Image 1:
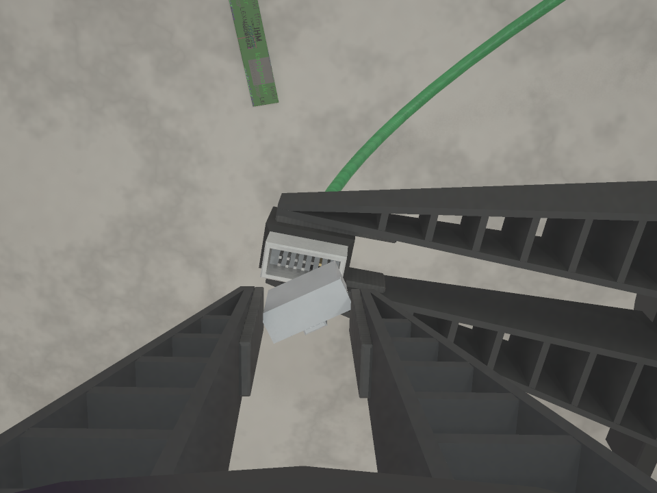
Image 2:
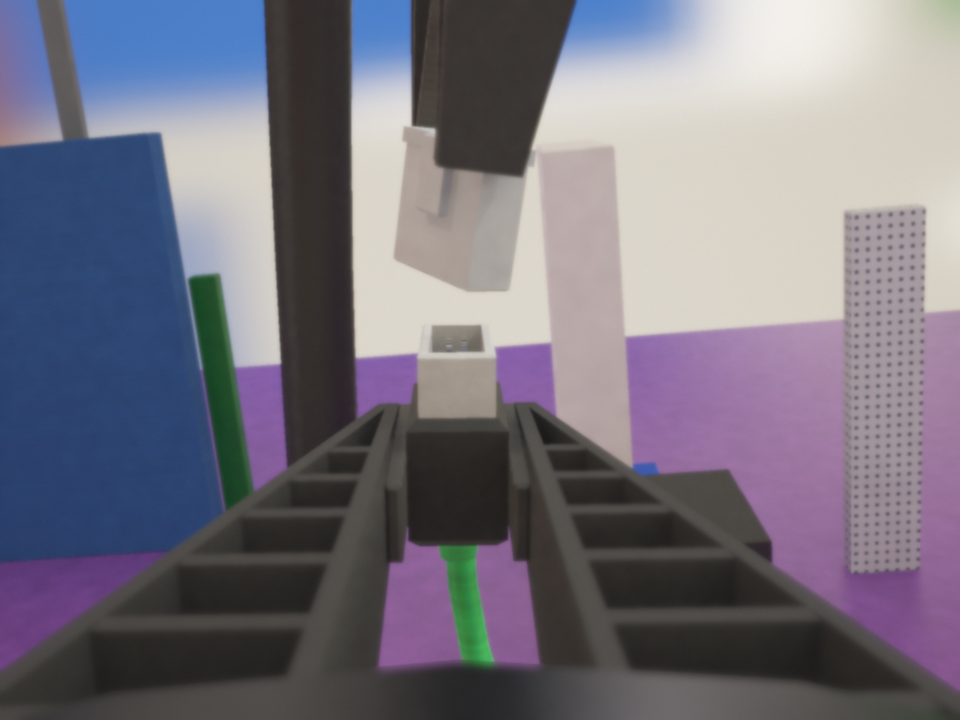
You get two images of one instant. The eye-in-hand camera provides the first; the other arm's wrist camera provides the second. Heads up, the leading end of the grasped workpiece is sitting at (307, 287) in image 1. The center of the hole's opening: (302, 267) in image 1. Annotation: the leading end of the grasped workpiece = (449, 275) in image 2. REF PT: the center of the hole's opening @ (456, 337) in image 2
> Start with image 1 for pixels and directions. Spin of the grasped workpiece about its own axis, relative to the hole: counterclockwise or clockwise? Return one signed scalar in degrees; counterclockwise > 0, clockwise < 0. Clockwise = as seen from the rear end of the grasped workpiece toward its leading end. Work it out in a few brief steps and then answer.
Across its leading end, its midline runs from (274, 301) to (340, 272)
Matched to the hole, that would run from (271, 281) to (343, 293)
So it's rolled about 35° counterclockwise
Answer: 35
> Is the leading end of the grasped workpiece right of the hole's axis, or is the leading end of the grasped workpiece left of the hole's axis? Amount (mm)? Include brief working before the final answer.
Leading end at (307, 287), hole at (302, 267)
Gap along the axis ≈ 8.6 mm
Pushed straight in, it lands at (310, 272)
Its miss has a component of 8.2 px right
Scale that way ≈ 4.09 px/mm
Offset = 8.2 / 4.09 = 2.0 mm
Answer: right, 2.0 mm
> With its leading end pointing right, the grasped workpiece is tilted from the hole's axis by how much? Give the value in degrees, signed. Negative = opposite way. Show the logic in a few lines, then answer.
Leading end at (307, 287)
10 mm back along its center line: (307, 300)
If it were straight, that would be at (303, 305)
The difference has a component of 2.3 px right
At about 4.58 px/mm, that's 2.3 / 4.58 = 0.5 mm
Its rear end leans asin(0.5 / 10) = 3° that way, so its leading end points left
Answer: -3
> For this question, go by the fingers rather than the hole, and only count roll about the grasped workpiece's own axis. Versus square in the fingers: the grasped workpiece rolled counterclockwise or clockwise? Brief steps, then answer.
Across its leading end, its midline runs from (274, 301) to (340, 272)
Square in the fingers, that would run from (270, 286) to (343, 287)
So it's rolled about 26° counterclockwise
Answer: counterclockwise
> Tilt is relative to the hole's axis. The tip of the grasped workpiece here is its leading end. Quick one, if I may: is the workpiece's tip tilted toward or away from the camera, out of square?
Away
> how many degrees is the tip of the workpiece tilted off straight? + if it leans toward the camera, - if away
-8°
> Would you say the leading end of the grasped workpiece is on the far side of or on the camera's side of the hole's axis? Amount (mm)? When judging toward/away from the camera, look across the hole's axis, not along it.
far side, 0.8 mm
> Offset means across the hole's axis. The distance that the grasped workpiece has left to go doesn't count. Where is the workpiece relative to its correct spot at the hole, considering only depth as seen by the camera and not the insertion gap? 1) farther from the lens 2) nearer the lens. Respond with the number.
1
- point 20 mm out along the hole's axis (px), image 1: (294, 303)
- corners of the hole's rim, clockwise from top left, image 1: (269, 248), (340, 261), (335, 287), (265, 274)
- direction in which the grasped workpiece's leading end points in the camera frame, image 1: [-0.02, -0.23, 0.97]
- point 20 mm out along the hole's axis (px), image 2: (455, 183)
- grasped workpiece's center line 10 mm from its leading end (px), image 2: (459, 197)
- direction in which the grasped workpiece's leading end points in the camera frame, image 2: [-0.14, 0.95, 0.28]
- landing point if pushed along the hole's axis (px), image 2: (449, 341)
